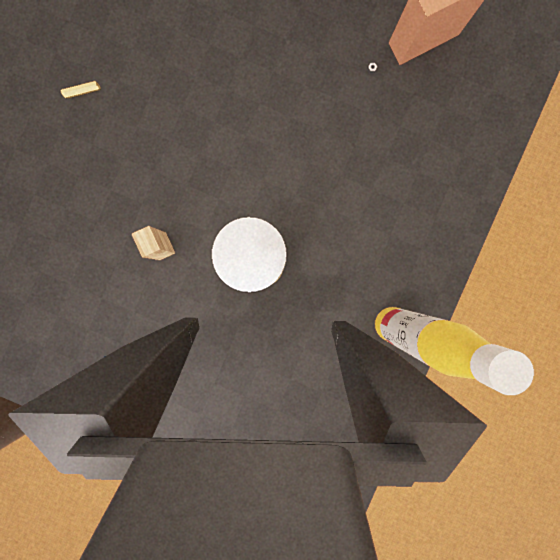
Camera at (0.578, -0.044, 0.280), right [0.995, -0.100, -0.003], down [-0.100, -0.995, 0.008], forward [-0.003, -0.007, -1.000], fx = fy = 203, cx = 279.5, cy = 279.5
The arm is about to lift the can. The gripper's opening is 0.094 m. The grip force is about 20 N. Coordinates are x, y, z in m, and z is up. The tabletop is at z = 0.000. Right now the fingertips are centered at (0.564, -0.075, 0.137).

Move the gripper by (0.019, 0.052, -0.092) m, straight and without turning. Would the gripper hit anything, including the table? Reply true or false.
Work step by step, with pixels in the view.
Path of the gripper's tip: (265, 324) to (282, 260)
Height above the table: 0.137 m to 0.045 m
After 0.076 m, a finger hits the can at (233, 268).
Answer: true

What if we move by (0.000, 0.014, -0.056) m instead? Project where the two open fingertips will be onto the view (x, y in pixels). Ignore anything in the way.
(220, 296) and (316, 298)

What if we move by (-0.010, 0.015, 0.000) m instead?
(182, 302) and (315, 305)

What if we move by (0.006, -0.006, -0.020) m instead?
(217, 323) and (334, 326)

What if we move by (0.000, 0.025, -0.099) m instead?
(230, 283) and (308, 285)

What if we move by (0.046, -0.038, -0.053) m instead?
(272, 345) and (369, 347)

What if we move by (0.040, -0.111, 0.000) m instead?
(271, 472) and (403, 475)

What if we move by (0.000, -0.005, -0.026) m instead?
(211, 322) and (324, 325)

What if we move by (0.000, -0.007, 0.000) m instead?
(199, 332) and (332, 335)
